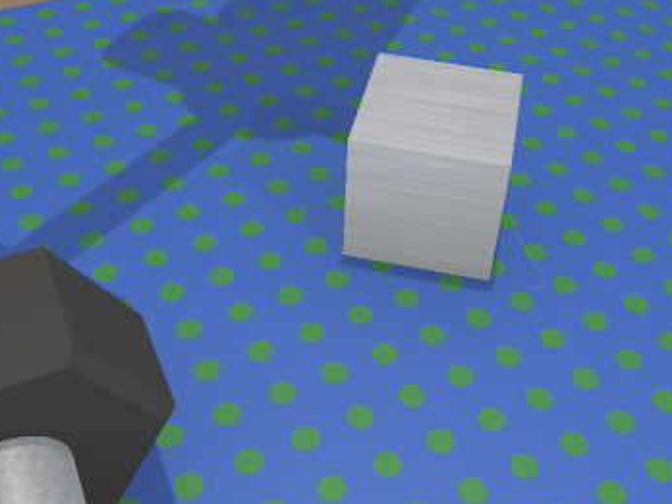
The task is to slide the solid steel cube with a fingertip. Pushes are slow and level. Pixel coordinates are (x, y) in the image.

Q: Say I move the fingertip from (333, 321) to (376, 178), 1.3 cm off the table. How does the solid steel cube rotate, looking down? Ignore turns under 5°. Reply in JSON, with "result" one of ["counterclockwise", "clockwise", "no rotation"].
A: {"result": "clockwise"}
